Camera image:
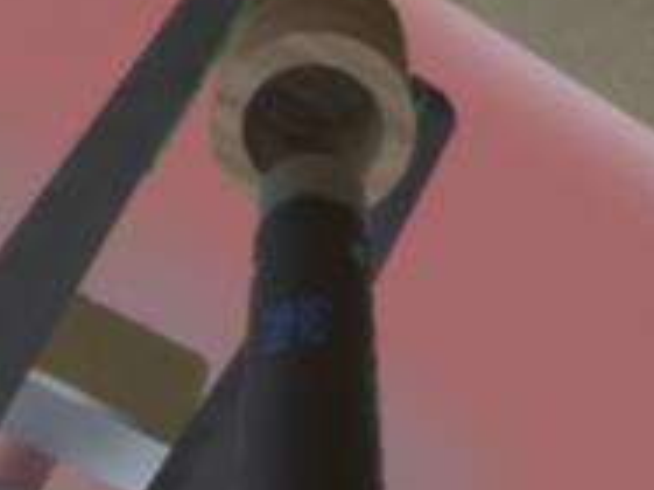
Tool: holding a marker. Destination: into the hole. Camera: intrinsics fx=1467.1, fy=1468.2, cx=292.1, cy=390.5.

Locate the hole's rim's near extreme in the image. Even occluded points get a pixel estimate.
x=313, y=63
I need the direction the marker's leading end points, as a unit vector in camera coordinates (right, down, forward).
[0.02, -0.57, 0.82]
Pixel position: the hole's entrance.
x=312, y=131
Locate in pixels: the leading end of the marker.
x=312, y=201
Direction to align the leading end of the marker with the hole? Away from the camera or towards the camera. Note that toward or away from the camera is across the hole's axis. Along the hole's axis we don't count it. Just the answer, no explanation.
Towards
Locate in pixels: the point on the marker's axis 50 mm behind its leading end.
x=310, y=417
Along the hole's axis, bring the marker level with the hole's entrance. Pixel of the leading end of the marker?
x=313, y=142
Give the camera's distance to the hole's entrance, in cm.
21.6 cm
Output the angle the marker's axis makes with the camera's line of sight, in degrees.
27°
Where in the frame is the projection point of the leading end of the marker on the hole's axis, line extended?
x=312, y=189
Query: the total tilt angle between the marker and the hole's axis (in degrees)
0°
